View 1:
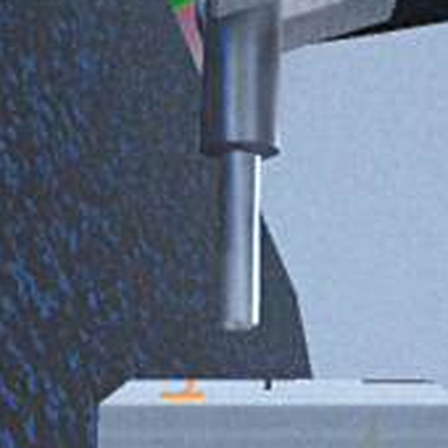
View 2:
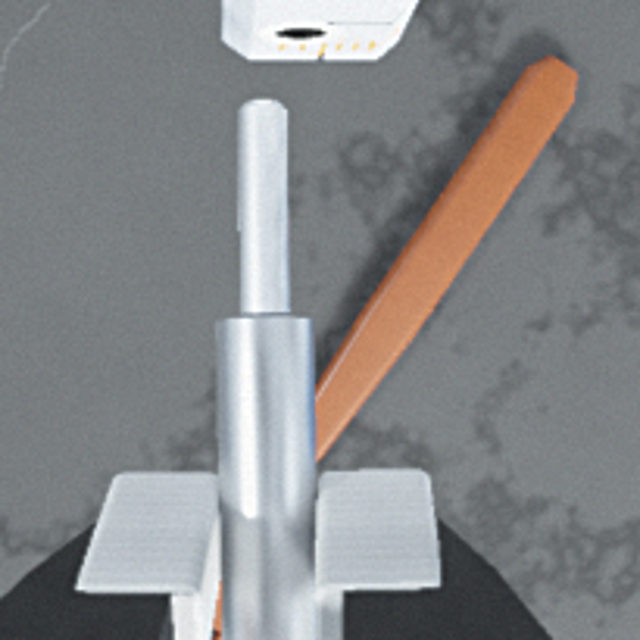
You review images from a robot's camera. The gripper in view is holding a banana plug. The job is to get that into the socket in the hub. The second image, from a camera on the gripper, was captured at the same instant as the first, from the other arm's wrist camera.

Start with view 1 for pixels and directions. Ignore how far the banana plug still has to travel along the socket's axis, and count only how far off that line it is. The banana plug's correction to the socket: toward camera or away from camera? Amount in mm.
Toward camera, 3 mm.
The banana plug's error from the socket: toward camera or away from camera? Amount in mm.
Away from camera, 3 mm.
